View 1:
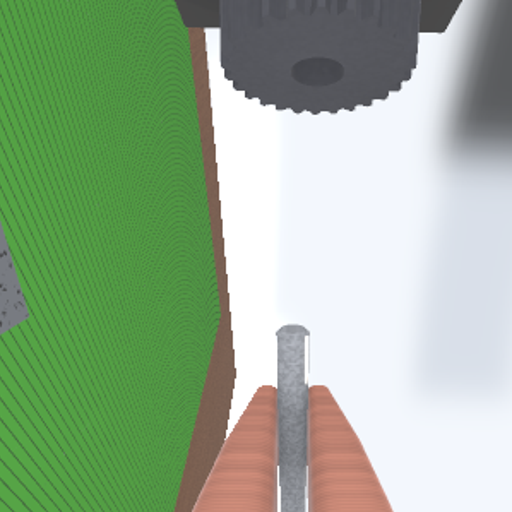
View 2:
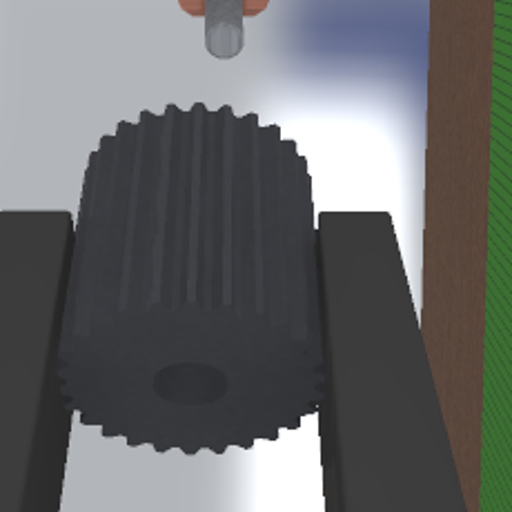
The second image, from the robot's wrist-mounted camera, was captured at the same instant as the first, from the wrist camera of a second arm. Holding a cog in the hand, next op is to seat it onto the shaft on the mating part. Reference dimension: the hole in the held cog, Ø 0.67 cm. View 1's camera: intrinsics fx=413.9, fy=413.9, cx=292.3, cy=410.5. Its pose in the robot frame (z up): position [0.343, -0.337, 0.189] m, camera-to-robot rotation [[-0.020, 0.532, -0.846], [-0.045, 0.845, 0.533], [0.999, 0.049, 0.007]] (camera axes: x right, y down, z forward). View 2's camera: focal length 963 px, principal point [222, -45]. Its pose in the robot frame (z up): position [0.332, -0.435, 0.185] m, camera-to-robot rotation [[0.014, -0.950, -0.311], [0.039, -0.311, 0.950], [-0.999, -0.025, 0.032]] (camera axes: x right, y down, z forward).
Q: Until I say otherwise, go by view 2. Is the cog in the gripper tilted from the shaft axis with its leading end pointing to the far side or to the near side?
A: Near side

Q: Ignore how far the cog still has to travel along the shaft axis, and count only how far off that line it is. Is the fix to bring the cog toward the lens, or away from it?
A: Toward the lens, 2.0 mm.

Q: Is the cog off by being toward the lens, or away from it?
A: Away from the lens, 2.0 mm.
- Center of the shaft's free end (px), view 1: [292, 328]
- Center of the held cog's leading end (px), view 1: [317, 72]
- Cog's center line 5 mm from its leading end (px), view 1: [318, 24]
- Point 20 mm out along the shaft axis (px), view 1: [292, 190]
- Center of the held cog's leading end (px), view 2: [198, 183]
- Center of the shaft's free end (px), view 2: [224, 42]
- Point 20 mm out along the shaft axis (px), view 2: [225, 110]
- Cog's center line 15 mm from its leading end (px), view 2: [193, 308]
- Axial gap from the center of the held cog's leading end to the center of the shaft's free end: 32.8 mm
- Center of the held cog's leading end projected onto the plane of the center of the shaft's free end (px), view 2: [202, 56]
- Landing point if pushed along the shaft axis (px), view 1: [311, 324]
